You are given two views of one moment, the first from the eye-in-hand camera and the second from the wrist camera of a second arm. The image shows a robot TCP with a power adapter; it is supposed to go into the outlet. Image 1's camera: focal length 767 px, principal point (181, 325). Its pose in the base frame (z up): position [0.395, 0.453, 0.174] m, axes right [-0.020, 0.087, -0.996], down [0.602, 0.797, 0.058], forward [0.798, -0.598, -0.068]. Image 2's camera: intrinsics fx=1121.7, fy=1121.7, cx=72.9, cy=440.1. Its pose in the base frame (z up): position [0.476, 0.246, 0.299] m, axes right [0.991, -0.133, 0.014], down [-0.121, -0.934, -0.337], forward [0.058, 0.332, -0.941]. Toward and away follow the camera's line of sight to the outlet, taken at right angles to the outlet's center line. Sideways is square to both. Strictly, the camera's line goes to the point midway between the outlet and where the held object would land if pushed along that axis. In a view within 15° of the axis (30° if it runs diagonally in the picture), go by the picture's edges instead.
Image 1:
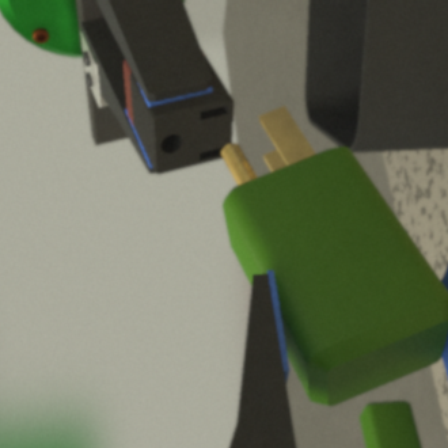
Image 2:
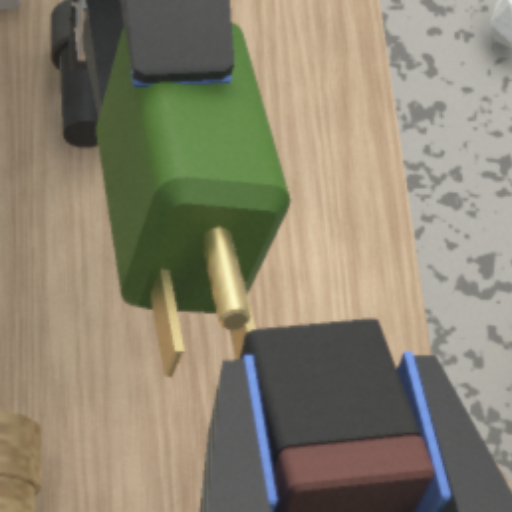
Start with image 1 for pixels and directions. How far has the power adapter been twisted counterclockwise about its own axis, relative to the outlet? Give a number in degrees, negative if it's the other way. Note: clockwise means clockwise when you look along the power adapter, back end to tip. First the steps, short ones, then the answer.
Across its tip, its midline runs from (220, 153) to (285, 127)
Matched to the outlet, that would run from (220, 148) to (285, 132)
So it's rolled about 11° counterclockwise
So: 11

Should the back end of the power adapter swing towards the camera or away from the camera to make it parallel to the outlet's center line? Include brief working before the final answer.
If it were straight, the power adapter would be seen about 46° from end-on
It's seen about 49° from end-on
Its back end leans 49 - 46 = 3° away from the camera, so its tip points towards the camera
So: towards

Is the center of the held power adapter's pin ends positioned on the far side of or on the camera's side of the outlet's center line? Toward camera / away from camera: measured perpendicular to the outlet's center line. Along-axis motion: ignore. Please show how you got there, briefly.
Image 1: tip at (253, 140), outlet at (194, 138)
Image 2: tip at (223, 347), outlet at (298, 369)
Let g be the gap along the axis, d the offset away from image 1's camera, and s the offset to the right in image 1
s ≈ 11.8 mm
In image 1 it looks 7.1 mm out along the axis: 0.69 g + 0.72 d - 0.03 s = 7.1
In image 2 it looks 6.8 mm out along the axis: 0.82 g - 0.4 d - 0.4 s = 6.8
Solving: g = 13.0 mm, d = -2.1 mm
So: camera's side

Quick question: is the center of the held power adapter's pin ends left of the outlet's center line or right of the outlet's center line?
right
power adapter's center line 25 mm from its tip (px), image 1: (298, 216)
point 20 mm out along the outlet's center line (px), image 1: (223, 191)
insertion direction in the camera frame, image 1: [-0.33, -0.76, 0.56]
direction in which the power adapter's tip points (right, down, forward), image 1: [-0.34, -0.78, 0.53]
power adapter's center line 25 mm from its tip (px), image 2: (198, 230)
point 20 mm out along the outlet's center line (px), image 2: (266, 264)
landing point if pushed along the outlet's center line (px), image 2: (241, 415)
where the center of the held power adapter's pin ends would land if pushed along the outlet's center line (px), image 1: (232, 107)
